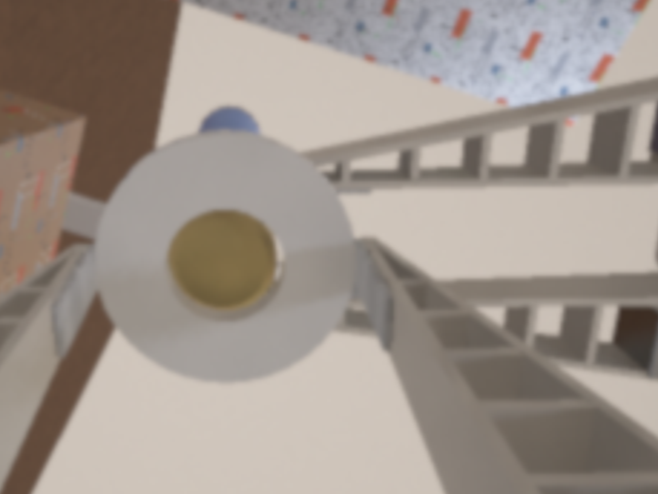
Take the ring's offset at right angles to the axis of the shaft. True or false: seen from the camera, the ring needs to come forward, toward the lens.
False

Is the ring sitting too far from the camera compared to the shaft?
No
